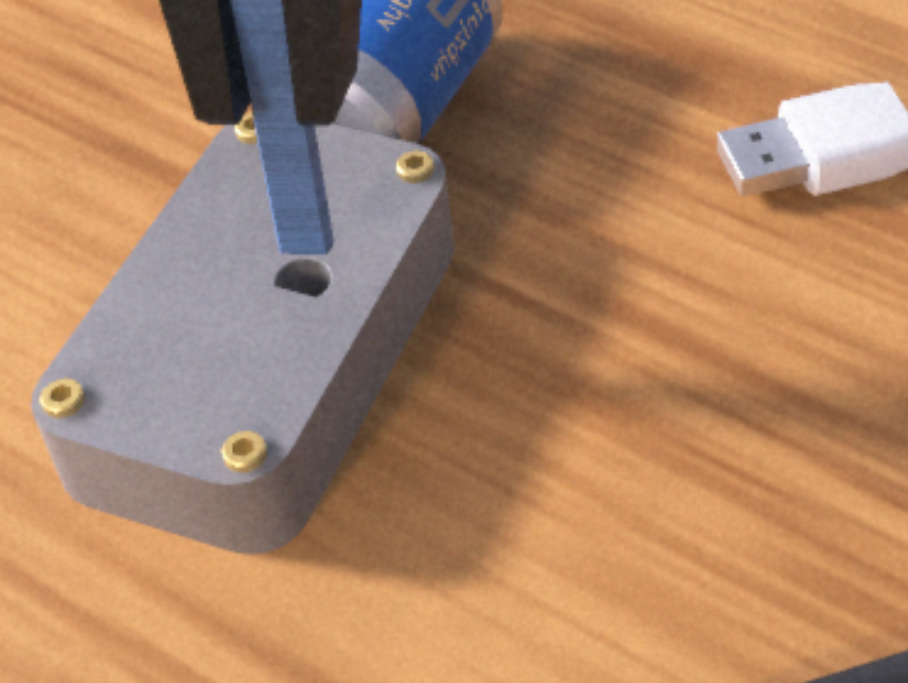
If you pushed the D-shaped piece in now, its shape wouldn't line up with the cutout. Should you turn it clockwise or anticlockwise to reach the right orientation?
Turn it clockwise.

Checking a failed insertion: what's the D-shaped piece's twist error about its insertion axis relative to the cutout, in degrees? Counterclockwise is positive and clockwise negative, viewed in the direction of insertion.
17°

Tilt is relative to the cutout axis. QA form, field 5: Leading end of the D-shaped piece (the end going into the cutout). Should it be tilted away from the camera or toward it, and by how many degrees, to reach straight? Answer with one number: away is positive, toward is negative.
2°

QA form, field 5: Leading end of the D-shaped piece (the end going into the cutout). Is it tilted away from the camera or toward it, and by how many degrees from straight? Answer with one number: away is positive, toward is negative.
-2°

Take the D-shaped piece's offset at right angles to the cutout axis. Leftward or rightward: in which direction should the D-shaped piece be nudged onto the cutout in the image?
Leftward

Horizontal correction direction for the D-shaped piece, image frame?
left

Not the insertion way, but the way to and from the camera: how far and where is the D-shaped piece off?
1 mm too close to the camera

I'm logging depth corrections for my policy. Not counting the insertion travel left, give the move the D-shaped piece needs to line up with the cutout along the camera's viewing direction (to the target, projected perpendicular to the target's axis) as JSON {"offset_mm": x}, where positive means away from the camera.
{"offset_mm": 1}

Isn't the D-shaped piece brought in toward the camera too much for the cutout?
Yes
